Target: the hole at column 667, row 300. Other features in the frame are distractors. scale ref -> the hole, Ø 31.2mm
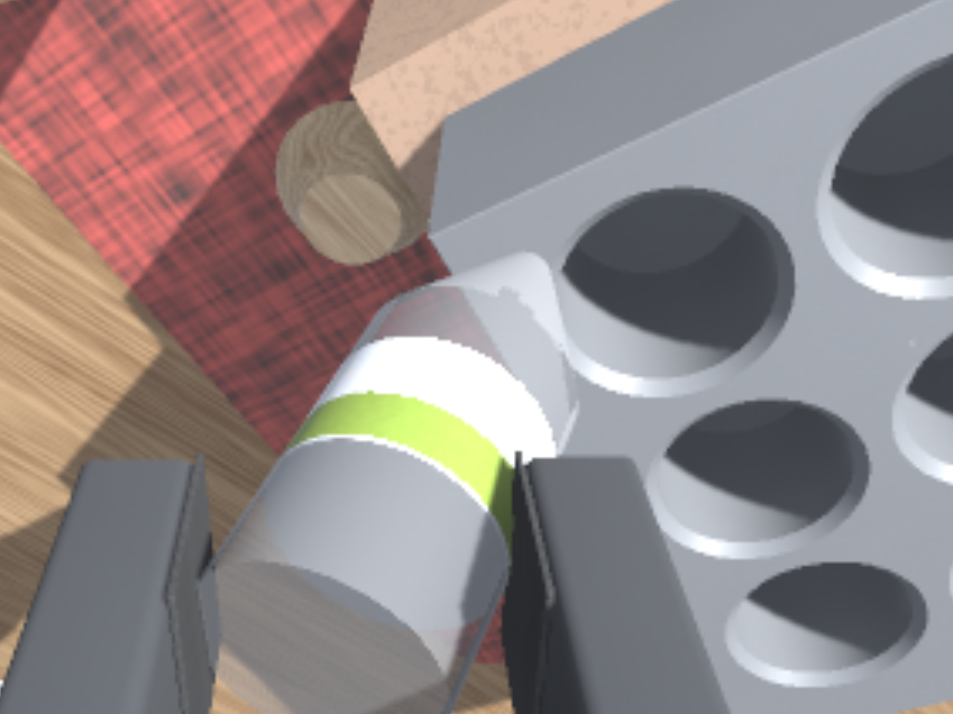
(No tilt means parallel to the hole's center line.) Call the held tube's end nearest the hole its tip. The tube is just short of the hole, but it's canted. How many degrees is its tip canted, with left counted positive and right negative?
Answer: -16°
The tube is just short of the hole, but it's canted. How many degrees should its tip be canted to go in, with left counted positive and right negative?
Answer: +16°
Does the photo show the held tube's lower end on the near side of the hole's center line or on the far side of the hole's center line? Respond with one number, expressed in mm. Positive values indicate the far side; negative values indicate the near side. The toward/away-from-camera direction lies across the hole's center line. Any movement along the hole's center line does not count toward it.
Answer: -11.4
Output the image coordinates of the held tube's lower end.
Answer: [526, 274]
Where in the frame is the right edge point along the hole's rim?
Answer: [780, 290]
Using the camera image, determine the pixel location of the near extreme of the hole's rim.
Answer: [666, 201]
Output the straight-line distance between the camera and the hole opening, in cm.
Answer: 17.4 cm
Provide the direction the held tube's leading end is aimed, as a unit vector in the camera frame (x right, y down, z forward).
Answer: [0.36, -0.69, 0.63]
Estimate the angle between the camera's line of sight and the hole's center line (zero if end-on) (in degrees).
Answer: 34
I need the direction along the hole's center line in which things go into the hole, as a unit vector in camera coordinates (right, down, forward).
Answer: [0.10, -0.71, 0.69]
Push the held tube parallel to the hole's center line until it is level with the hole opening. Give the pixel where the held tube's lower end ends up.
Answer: [527, 242]
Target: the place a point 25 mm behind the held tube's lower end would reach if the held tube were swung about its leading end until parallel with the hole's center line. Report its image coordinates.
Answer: [523, 389]
